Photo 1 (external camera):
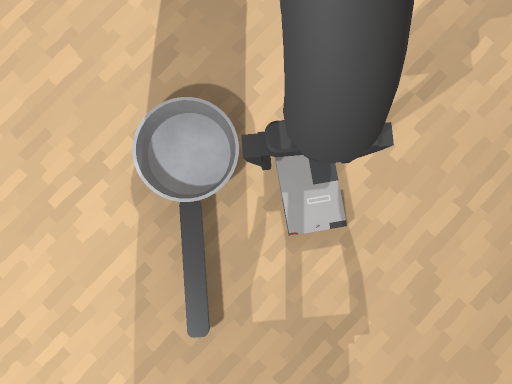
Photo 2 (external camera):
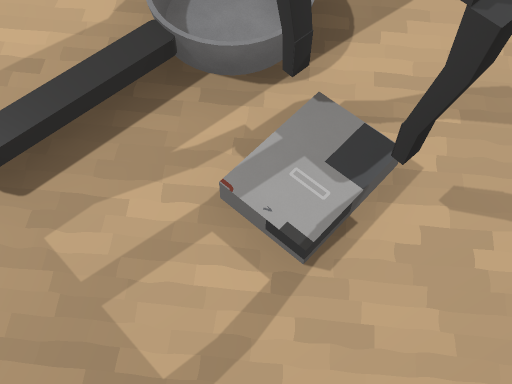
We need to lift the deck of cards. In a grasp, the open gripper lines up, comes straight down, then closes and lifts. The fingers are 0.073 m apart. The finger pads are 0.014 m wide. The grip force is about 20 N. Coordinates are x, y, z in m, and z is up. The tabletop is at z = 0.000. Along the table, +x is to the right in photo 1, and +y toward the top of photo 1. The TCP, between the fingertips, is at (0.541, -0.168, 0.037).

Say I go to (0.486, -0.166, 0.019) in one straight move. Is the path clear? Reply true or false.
false
